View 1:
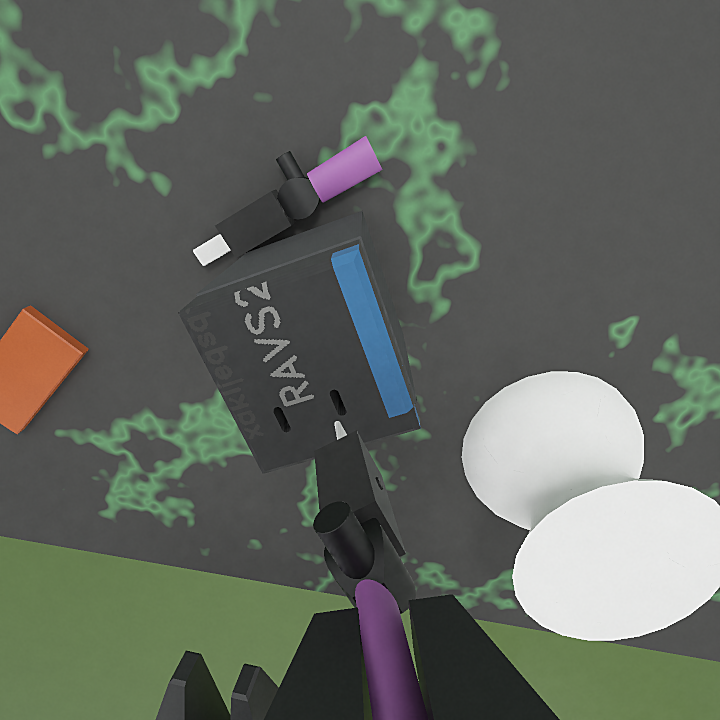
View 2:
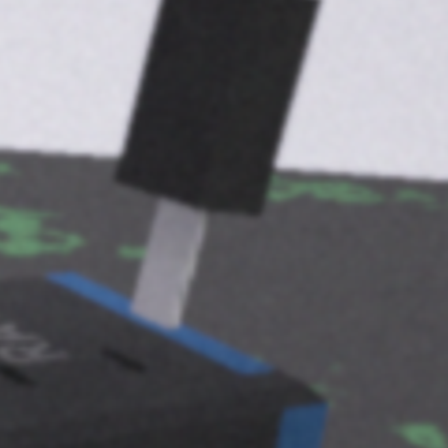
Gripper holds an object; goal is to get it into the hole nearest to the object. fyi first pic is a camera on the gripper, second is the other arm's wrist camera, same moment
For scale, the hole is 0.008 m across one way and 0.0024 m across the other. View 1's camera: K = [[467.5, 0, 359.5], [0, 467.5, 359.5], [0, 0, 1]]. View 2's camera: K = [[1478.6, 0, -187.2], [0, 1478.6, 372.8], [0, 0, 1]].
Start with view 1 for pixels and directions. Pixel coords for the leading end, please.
(342, 431)

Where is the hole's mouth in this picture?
(338, 402)

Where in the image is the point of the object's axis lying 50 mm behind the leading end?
(375, 593)

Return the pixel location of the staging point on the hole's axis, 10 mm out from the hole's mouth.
(335, 423)

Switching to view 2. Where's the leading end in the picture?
(153, 320)

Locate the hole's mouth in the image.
(123, 360)

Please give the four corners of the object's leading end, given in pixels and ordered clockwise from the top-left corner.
(128, 310), (137, 311), (179, 329), (170, 329)

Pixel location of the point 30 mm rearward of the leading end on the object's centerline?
(223, 61)

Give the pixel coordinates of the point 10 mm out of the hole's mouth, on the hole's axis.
(134, 280)

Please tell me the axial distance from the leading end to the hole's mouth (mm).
6.6 mm

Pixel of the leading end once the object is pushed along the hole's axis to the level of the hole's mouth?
(146, 373)

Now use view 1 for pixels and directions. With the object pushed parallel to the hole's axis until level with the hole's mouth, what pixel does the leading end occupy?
(343, 417)

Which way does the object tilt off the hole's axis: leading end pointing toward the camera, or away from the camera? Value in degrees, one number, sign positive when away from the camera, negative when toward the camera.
+4

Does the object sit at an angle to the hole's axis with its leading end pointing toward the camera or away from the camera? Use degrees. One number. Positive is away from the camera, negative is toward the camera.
+4

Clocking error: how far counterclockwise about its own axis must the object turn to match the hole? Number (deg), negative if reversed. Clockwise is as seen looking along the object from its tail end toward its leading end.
-6

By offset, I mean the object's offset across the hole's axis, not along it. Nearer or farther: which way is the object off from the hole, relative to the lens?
Farther

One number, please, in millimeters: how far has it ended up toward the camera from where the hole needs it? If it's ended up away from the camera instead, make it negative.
-4.4 mm

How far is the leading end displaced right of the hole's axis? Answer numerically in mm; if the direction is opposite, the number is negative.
+1.7

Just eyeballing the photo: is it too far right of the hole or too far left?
It's too far right.

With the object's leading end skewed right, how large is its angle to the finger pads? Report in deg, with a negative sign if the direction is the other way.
-4

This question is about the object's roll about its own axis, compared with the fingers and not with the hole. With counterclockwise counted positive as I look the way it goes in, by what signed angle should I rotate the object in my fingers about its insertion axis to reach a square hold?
-19°
